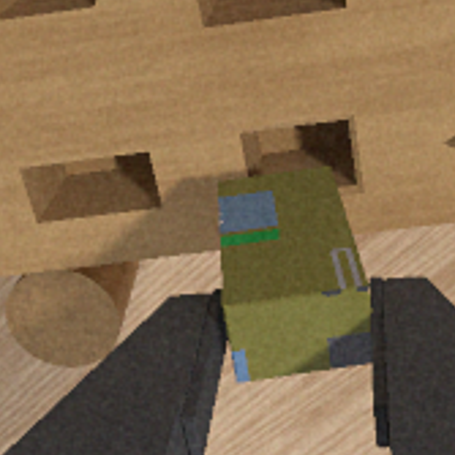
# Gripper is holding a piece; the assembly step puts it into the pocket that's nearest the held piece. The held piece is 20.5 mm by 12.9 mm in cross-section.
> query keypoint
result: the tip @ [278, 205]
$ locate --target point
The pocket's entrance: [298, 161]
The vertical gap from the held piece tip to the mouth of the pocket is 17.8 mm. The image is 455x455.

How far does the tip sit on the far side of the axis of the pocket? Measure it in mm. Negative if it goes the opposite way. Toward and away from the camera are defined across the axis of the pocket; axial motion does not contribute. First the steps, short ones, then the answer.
Tip at [278, 205], pocket at [298, 161]
Gap along the axis ≈ 17.8 mm
Pushed straight in, it lands at [284, 168]
Its miss has a component of 8.9 px away from the camera
Scale that way ≈ 4.72 px/mm
Offset = 8.9 / 4.72 = 1.9 mm
Answer: 1.9
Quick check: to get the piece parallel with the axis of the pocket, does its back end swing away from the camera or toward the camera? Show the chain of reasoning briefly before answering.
If it were straight, the piece would be seen about 25° from end-on
It's seen about 23° from end-on
Its back end leans 25 - 23 = 2° toward the camera, so its tip points away from the camera
Answer: away
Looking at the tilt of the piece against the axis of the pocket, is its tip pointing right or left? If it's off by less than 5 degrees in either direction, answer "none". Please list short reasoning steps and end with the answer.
Tip at [278, 205]
30 mm back along its center line: [291, 278]
If it were straight, that would be at [266, 284]
The difference has a component of 24.2 px right
At about 6.35 px/mm, that's 24.2 / 6.35 = 3.8 mm
Its back end leans asin(3.8 / 30) = 7° that way, so its tip points left
Answer: left
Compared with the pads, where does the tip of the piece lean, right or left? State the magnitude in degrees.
left, 8 degrees
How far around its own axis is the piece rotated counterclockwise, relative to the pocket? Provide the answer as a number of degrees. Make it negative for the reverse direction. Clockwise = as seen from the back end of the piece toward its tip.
-2
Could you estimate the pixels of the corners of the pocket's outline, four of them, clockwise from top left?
[238, 135], [348, 121], [357, 187], [251, 200]
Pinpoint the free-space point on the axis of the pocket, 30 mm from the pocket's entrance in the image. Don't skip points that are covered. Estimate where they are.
[290, 227]
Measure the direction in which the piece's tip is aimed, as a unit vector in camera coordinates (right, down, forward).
[-0.11, -0.49, 0.87]
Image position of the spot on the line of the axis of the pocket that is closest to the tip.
[293, 198]
